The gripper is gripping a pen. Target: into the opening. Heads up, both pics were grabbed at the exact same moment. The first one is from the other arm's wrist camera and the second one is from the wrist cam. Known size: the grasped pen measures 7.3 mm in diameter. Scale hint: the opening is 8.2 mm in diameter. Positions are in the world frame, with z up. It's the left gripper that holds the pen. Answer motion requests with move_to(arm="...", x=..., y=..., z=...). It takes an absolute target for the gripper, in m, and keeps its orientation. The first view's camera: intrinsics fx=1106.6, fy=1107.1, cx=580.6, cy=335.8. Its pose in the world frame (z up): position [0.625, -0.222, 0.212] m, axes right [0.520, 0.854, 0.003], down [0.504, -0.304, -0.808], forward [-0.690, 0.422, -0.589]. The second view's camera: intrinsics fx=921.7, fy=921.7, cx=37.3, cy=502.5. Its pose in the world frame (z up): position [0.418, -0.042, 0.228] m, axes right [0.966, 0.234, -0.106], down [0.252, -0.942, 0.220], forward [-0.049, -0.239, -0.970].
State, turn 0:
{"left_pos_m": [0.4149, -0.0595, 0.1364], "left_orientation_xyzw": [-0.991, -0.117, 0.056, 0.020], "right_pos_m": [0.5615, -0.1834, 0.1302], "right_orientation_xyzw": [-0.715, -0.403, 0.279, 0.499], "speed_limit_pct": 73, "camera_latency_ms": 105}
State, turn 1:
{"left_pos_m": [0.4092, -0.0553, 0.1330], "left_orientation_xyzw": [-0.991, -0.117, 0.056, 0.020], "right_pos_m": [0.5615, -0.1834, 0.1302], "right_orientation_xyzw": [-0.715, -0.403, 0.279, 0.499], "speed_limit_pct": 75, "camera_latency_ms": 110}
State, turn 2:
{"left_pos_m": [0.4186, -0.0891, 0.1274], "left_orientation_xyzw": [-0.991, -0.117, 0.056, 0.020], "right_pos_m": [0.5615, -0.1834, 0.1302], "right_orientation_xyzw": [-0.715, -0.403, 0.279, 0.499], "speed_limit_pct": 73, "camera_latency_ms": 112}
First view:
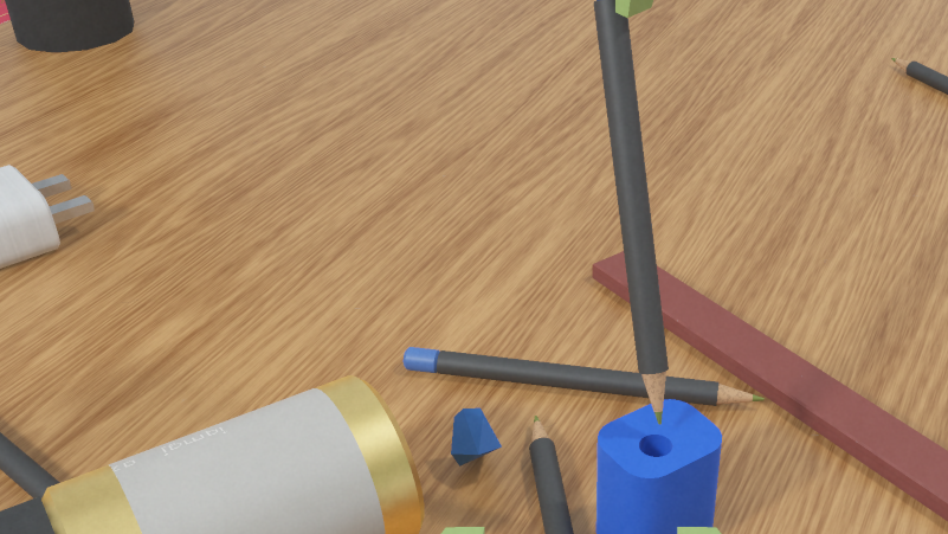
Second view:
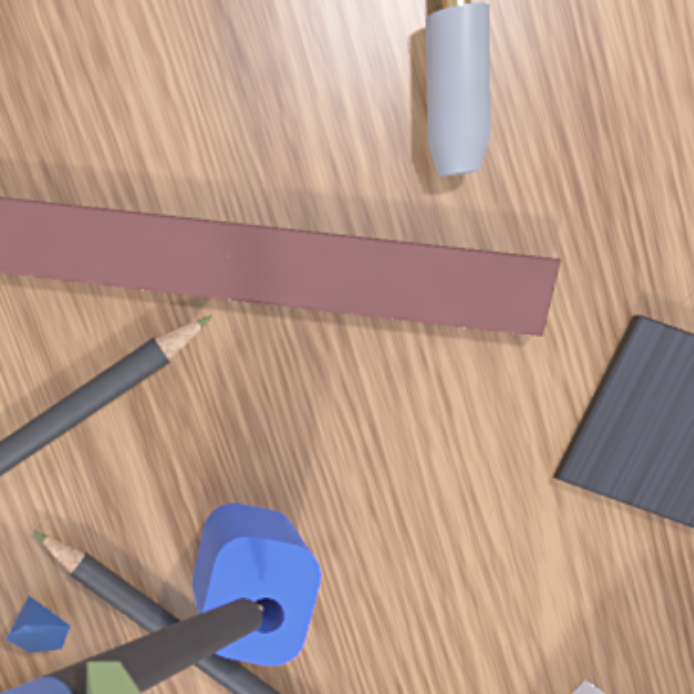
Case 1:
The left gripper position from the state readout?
[0.4186, -0.0891, 0.1274]
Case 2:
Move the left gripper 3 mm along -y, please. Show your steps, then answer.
Now at [0.4186, -0.0891, 0.1274]
Move by [0.0000, -0.0030, 0.0000]
x: 0.4186 + 0.0000 = 0.4186
y: -0.0891 - 0.0030 = -0.0921
z: 0.1274 + 0.0000 = 0.1274
Final answer: move_to(arm="left", x=0.4186, y=-0.0921, z=0.1274)
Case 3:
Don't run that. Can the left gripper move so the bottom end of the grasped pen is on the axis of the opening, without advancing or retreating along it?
move_to(arm="left", x=0.4209, y=-0.0917, z=0.1274)
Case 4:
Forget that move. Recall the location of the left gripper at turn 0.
[0.4149, -0.0595, 0.1364]
